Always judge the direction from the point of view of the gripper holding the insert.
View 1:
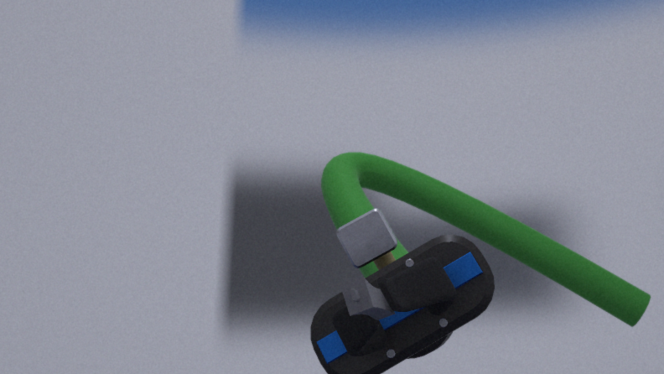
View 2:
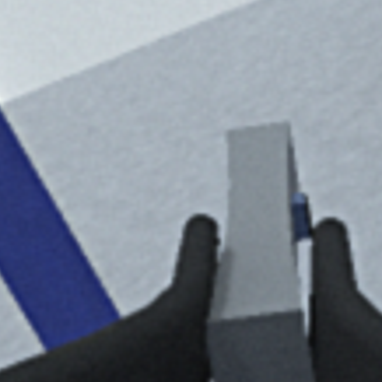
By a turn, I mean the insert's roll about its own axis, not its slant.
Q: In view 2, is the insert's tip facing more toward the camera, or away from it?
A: Away
